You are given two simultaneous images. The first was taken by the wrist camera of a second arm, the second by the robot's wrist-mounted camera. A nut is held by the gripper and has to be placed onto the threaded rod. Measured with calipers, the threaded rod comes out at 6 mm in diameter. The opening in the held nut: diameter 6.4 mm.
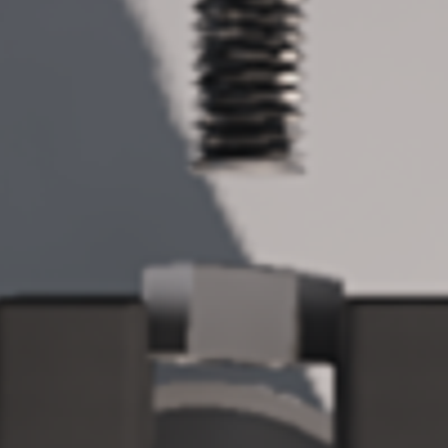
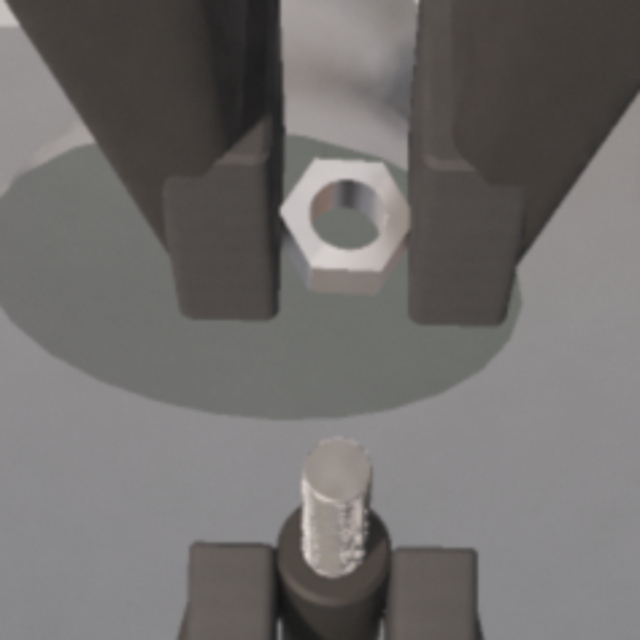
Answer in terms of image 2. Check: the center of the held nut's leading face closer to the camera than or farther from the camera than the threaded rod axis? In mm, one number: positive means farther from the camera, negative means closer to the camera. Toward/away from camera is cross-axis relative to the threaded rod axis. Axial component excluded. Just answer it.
+19

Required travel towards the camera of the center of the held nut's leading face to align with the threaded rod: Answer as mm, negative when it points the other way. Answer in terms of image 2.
+19

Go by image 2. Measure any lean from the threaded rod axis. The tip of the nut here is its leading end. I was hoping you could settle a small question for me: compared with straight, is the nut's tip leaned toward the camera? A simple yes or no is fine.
No
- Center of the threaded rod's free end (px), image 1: (247, 174)
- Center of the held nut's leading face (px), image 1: (245, 270)
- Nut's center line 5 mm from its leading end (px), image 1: (239, 360)
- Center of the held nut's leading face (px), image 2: (343, 242)
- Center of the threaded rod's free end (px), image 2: (337, 469)
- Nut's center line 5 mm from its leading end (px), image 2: (347, 215)
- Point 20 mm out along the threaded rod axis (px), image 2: (342, 366)
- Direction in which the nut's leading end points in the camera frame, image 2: [-0.10, 0.28, 0.96]
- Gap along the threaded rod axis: 4 mm
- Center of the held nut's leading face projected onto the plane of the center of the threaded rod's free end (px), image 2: (342, 267)
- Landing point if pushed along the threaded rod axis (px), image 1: (245, 191)
